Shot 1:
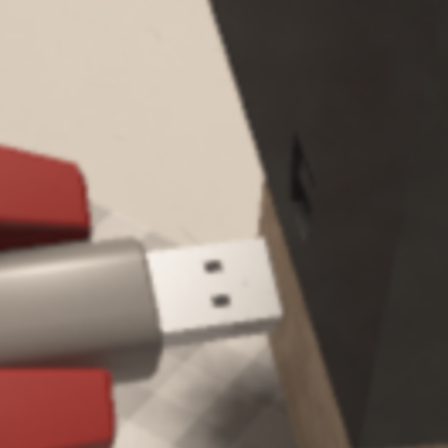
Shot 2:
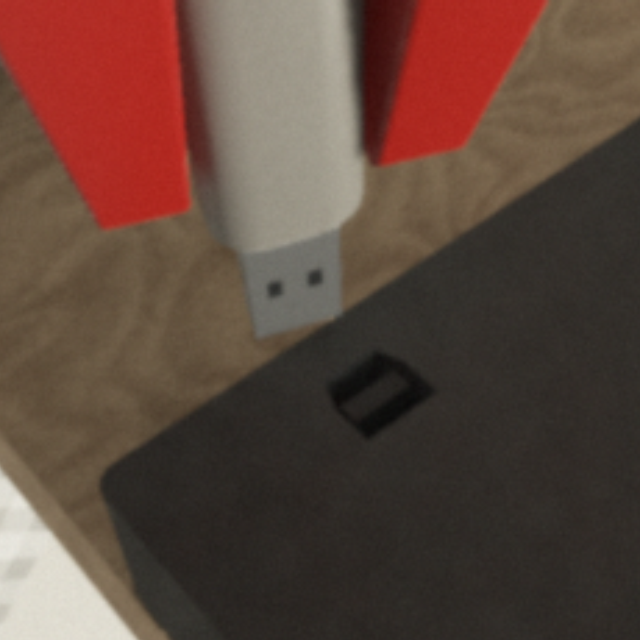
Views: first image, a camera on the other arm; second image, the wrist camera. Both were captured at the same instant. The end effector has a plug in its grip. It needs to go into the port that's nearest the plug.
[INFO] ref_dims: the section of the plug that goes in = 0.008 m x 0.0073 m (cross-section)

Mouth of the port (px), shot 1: x=300, y=189
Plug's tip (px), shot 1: x=267, y=291
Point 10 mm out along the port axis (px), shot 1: x=192, y=197
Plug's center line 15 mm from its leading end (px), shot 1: x=115, y=312
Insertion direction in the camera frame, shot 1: [0.99, -0.09, 0.14]
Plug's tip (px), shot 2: x=289, y=298
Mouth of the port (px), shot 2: x=375, y=390
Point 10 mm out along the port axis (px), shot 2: x=384, y=307
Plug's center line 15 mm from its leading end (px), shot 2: x=275, y=161
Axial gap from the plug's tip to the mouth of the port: 2.2 mm
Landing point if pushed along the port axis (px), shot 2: x=289, y=315
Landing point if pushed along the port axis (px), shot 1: x=289, y=289
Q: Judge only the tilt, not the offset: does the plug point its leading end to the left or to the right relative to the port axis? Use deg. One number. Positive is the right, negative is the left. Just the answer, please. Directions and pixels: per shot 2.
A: +3
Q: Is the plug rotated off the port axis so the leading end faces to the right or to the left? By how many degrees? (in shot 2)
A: Right, 3°
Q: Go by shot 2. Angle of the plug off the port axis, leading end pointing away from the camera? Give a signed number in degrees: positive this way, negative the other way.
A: +3
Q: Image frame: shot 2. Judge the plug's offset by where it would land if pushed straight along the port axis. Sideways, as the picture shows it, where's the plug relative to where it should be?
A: Too far left
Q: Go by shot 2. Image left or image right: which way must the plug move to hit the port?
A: Image right
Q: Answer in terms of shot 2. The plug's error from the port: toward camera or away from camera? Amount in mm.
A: Away from camera, 8.7 mm.
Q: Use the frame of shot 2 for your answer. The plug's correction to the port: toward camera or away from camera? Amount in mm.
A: Toward camera, 8.7 mm.
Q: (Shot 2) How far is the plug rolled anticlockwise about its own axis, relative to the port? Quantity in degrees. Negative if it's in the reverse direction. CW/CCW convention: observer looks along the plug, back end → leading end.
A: -24
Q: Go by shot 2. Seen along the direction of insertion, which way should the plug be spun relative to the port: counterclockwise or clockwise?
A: It should be spun counterclockwise.
